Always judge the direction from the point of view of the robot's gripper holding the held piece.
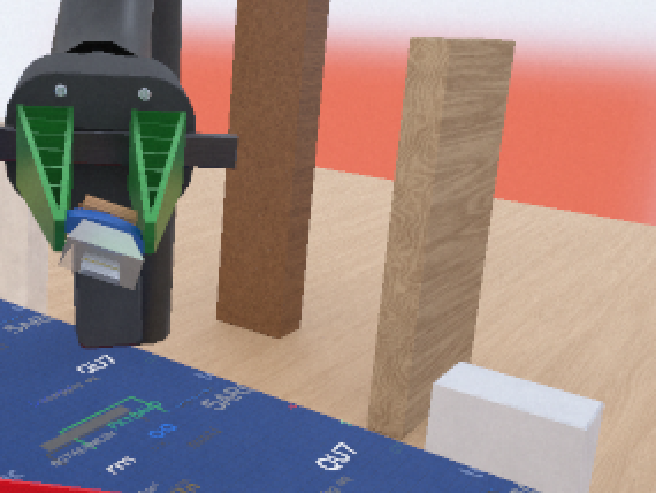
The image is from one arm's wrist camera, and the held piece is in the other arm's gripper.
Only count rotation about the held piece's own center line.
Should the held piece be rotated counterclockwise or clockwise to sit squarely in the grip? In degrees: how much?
16.6° clockwise
